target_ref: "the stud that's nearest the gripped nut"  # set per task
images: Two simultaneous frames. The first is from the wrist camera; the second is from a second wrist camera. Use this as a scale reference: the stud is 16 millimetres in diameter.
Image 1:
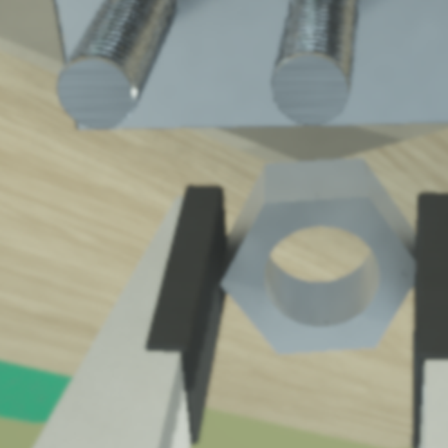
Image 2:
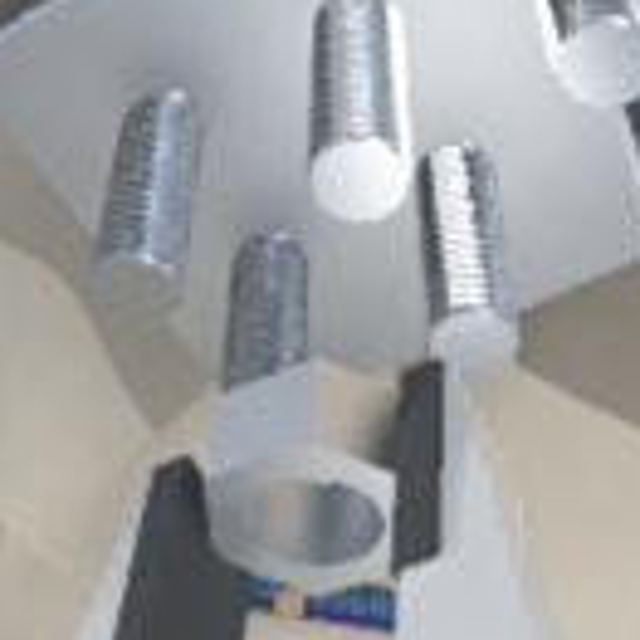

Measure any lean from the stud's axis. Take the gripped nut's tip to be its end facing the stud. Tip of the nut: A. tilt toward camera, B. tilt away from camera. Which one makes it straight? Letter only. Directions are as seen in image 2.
B

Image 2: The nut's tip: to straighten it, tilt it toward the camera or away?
Away, by 5°.

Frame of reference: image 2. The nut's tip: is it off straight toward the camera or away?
Toward, by 5°.

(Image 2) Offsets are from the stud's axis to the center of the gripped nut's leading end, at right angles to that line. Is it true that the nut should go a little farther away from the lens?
No

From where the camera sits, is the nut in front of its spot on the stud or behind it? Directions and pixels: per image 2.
behind

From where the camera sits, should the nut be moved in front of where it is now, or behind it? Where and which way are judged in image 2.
in front

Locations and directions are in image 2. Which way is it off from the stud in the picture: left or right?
Left

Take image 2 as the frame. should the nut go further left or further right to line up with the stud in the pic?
further right

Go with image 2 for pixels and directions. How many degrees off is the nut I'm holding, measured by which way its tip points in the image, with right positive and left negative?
3°

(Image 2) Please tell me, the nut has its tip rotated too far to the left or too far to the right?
Too far to the right.
